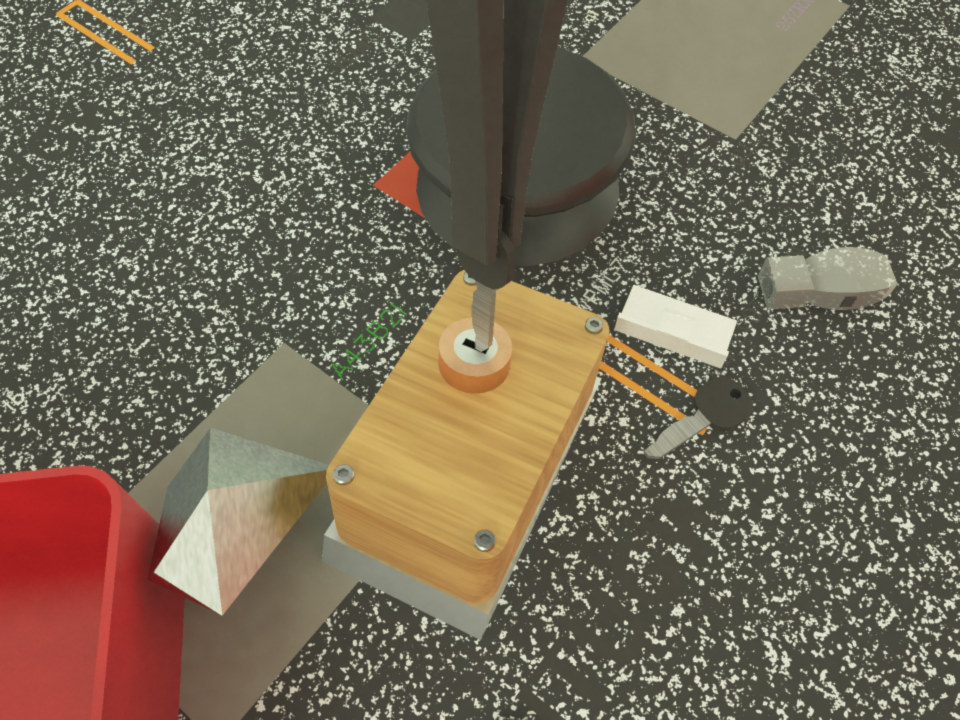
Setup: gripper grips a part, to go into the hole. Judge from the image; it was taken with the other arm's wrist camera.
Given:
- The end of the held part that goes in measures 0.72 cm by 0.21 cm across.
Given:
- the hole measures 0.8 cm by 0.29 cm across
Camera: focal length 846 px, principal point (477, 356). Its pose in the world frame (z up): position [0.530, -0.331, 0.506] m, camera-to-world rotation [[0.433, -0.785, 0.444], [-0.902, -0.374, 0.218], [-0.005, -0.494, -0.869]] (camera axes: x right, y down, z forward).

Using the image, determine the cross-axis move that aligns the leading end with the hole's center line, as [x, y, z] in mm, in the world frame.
[0.5, 1.8, -0.1]
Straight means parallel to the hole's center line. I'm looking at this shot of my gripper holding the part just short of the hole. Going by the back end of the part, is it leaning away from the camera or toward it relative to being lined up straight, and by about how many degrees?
Away from the camera, 11.3°
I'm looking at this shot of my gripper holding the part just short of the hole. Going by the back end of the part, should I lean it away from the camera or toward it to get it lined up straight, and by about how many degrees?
Toward the camera, 11.3°
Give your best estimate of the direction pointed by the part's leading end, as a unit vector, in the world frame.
[-0.30, -0.09, -0.95]
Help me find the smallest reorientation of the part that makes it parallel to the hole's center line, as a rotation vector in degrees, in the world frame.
[5, -10, -1]
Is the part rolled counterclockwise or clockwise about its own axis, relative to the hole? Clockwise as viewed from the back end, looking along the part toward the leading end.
Clockwise
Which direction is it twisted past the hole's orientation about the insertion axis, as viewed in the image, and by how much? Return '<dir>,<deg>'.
clockwise,16.7
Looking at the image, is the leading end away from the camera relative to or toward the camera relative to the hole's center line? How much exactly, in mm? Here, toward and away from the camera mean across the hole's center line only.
Toward, 1 mm
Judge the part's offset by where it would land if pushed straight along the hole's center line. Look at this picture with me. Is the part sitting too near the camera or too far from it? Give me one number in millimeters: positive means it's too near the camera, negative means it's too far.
+1 mm
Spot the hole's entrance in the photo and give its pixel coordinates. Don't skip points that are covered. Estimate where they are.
(475, 346)
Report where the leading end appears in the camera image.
(480, 348)
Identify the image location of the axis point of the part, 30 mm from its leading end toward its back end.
(485, 267)
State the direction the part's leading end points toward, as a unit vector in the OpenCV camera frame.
[-0.04, 0.74, 0.68]
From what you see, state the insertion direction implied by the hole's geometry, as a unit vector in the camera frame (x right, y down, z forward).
[-0.05, 0.59, 0.81]
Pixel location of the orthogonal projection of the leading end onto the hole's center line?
(475, 344)
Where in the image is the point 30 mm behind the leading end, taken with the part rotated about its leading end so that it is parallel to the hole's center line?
(486, 282)
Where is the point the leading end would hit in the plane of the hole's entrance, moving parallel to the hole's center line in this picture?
(480, 349)
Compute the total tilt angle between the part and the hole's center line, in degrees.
11.3°
